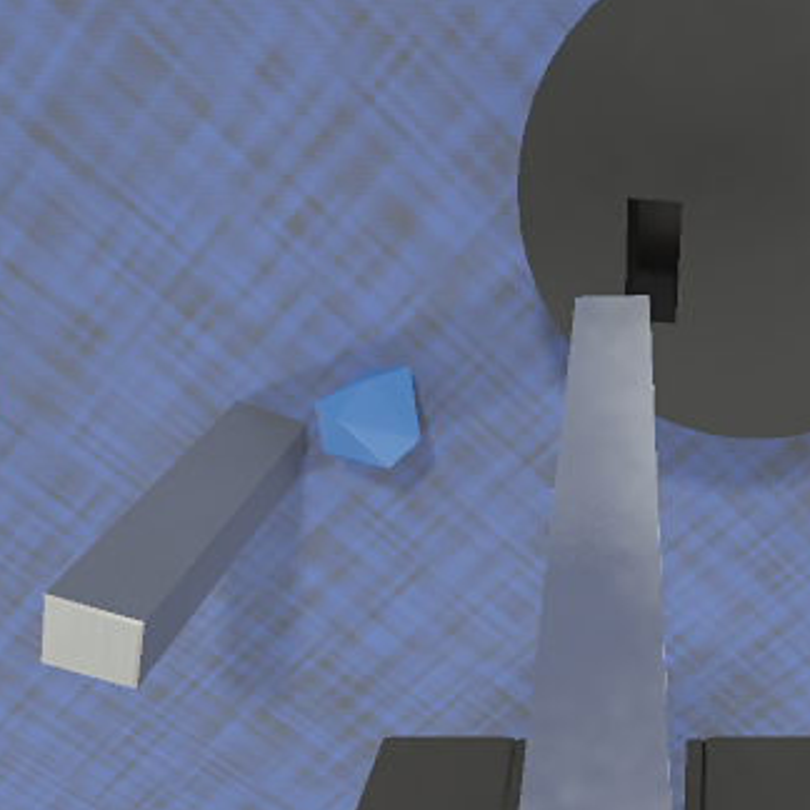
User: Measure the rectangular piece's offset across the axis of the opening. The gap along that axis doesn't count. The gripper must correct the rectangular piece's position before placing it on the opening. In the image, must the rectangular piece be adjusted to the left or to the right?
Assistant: To the left
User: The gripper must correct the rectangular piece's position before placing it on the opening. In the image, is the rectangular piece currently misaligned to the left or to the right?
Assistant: To the right
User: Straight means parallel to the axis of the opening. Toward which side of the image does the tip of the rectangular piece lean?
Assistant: Left
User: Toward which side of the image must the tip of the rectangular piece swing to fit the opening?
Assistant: Right
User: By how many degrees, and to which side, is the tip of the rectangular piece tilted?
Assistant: 4.3° to the left
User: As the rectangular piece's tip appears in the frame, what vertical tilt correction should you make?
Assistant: Tip tilted down
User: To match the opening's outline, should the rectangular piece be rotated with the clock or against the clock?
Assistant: with
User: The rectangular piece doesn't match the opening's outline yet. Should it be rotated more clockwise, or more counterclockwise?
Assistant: It should be rotated more clockwise.
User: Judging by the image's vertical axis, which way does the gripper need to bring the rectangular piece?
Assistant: Down
